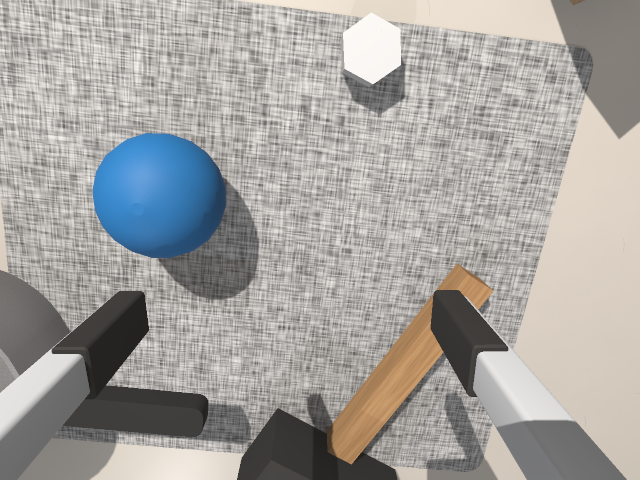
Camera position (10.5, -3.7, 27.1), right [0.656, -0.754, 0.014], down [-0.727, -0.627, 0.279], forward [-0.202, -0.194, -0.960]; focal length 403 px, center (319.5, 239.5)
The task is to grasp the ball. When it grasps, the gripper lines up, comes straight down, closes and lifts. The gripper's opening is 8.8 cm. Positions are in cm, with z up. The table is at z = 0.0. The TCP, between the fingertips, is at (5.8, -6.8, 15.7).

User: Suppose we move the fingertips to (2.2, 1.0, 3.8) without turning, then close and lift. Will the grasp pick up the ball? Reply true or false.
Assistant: true

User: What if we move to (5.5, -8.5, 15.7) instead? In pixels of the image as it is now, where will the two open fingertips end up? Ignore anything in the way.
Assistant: (187, 349) and (462, 348)

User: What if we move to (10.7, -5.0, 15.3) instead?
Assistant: (197, 147) and (505, 147)

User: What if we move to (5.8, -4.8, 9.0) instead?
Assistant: (168, 220) and (360, 219)

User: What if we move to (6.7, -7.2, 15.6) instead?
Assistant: (175, 296) and (458, 295)
